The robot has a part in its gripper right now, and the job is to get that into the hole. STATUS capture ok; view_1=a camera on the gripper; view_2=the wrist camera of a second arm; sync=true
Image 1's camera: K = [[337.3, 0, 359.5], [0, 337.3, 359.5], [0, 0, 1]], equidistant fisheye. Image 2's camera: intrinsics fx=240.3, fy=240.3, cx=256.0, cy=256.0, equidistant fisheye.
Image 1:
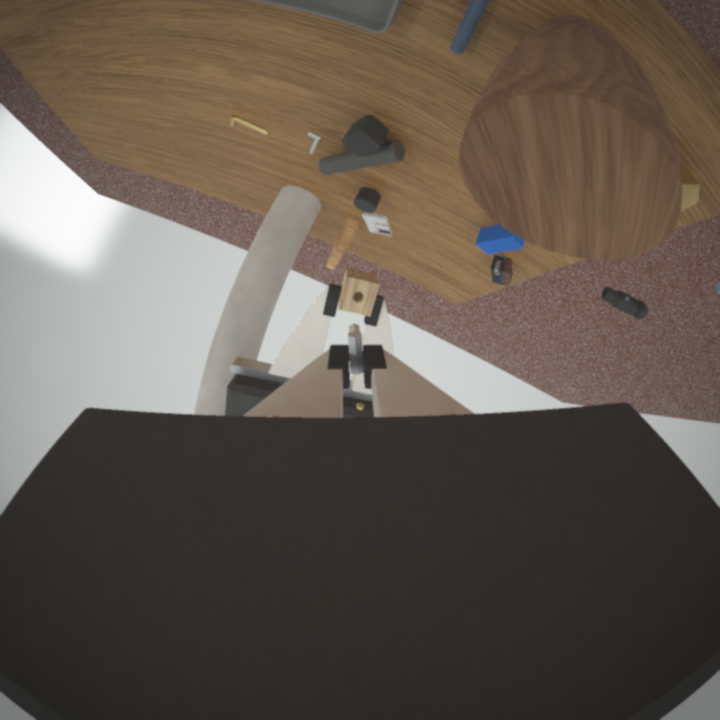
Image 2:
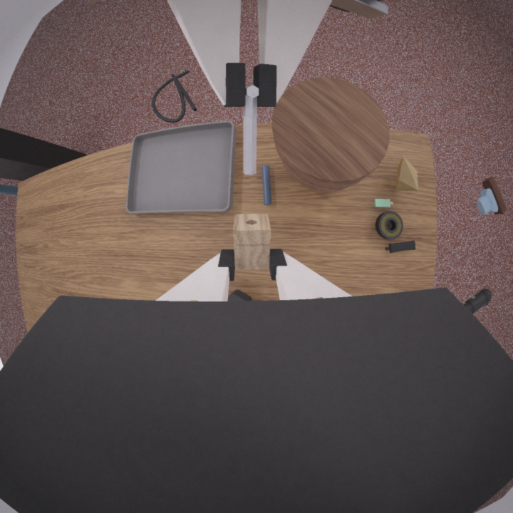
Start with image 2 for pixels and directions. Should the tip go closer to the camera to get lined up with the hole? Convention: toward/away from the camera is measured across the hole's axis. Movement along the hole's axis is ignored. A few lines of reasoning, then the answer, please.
Image 2: tip at [249, 173], hole at [251, 221]
Image 1: tip at [354, 328], hole at [358, 297]
Let g be the gap along the axis, d the offset away from image 2's camera, and s the offset to the right in image 2
s ≈ -0.9 mm
In image 2 it looks 20.5 mm out along the axis: 0.9 g + 0.44 d = 20.5
In image 1 it looks 14.1 mm out along the axis: 0.3 g - 0.89 d + 0.34 s = 14.1
Solving: g = 26.3 mm, d = -7.3 mm
So: no

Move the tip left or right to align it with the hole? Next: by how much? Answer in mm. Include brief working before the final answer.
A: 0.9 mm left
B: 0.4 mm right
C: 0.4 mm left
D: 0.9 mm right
Tip at [249, 173], hole at [251, 221]
Gap along the axis ≈ 26.5 mm
Pushed straight in, it lands at [249, 228]
Its miss has a component of 1.8 px left
Scale that way ≈ 2.06 px/mm
Offset = 1.8 / 2.06 = 0.9 mm
So: D
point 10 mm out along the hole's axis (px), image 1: [359, 302]
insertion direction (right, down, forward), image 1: [-0.03, -0.47, 0.88]
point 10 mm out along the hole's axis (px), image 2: [251, 203]
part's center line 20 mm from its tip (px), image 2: [250, 127]
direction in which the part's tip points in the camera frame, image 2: [-0.02, 0.83, 0.56]
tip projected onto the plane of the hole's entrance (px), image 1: [353, 309]
